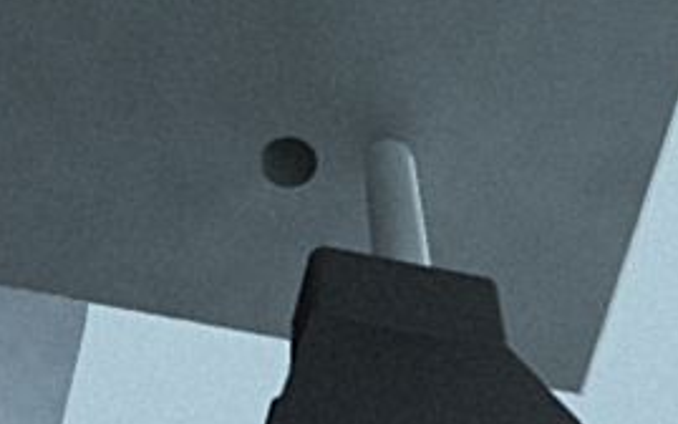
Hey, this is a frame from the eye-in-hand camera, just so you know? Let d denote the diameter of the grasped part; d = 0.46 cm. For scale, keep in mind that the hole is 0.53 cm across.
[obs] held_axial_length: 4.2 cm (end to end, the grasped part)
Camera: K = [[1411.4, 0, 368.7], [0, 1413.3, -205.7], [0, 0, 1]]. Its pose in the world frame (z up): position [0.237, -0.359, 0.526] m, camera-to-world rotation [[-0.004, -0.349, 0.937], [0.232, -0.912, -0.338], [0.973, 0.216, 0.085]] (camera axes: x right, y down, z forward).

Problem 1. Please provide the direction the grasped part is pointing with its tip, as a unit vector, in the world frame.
[1.00, -0.01, -0.06]
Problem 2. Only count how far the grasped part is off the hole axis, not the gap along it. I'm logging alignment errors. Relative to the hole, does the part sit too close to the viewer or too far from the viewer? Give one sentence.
It sits too close to the viewer.
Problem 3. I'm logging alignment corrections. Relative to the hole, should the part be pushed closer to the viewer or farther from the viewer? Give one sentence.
It should be pushed farther from the viewer.
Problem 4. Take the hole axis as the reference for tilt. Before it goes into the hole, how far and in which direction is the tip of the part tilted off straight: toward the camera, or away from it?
4° toward the camera
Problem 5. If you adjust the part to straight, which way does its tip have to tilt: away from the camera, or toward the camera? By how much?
Away from the camera, 4 degrees
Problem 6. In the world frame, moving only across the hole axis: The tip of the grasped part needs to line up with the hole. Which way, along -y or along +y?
-y
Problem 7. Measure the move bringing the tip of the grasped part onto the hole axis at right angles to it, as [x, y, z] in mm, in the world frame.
[-0.2, -3.6, -8.4]
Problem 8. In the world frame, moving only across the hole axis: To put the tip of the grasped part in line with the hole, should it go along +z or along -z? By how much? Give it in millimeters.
8 mm -z
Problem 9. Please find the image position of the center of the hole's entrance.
(288, 162)
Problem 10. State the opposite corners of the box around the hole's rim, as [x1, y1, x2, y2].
[259, 136, 317, 187]
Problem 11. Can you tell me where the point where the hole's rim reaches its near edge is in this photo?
(288, 136)
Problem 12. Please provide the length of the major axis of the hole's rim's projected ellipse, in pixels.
58
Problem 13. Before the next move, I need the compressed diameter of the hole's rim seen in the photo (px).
51
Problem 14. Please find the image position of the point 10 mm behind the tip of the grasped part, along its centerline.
(396, 233)
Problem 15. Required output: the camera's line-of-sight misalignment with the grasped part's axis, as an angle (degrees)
35
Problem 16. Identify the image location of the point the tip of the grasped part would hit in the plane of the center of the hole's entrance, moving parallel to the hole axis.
(386, 146)
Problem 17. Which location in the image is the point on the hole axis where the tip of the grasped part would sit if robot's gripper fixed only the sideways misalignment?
(287, 178)
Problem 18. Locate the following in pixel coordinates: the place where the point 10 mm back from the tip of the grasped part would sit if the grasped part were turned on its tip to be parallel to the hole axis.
(391, 227)
